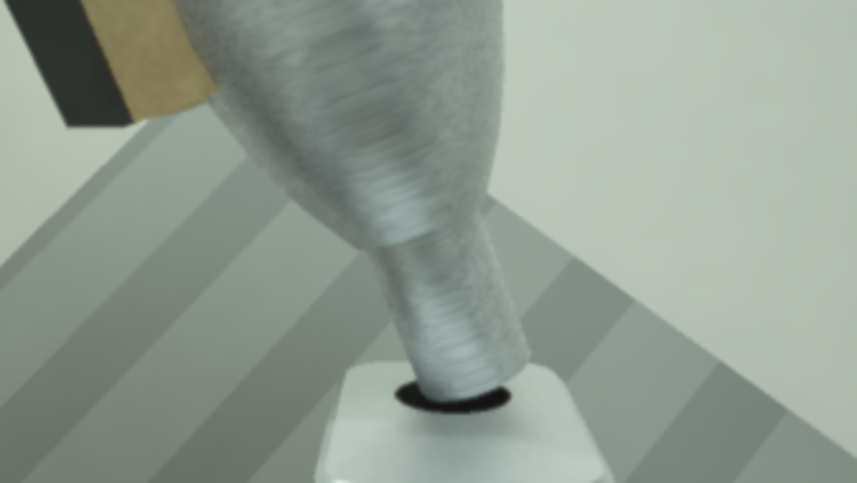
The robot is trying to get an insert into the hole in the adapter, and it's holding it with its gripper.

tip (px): (476, 374)
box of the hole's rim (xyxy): [394, 376, 512, 414]
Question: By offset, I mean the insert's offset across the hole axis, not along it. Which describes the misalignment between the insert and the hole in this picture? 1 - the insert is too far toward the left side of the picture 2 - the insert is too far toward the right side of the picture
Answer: 2
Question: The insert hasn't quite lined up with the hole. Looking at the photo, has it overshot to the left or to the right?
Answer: It has overshot to the right.
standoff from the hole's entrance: 2 mm
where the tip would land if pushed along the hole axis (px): (476, 394)
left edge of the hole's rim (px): (394, 392)
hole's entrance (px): (452, 394)
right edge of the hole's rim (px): (512, 395)
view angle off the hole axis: 71 degrees
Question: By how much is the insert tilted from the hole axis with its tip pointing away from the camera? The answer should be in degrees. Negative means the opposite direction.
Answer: 3
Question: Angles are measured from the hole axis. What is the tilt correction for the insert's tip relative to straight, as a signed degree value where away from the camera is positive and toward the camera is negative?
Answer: -3°
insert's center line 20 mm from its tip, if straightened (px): (479, 199)
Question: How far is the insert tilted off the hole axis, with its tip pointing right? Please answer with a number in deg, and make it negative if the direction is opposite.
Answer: 20
